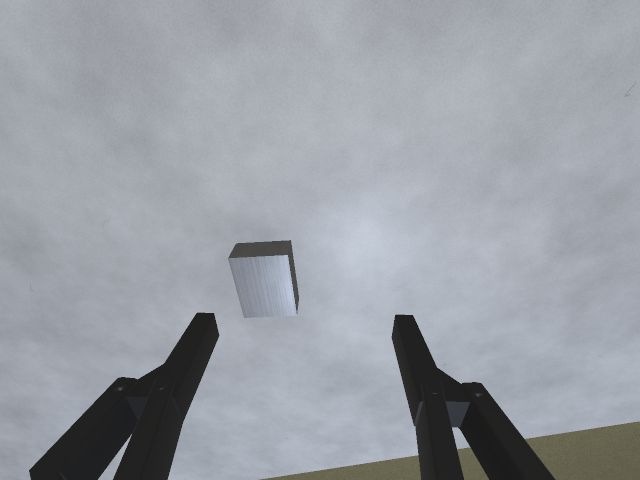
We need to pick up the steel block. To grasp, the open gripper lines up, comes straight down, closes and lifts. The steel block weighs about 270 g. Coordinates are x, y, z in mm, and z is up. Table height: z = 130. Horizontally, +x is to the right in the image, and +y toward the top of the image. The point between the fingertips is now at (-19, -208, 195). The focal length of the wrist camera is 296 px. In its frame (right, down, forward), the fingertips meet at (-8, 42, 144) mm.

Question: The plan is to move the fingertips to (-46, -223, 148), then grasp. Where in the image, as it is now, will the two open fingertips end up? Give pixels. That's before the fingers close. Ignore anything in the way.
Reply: (202, 288) and (333, 289)

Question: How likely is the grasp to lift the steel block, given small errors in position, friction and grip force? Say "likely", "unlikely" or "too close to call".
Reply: too close to call
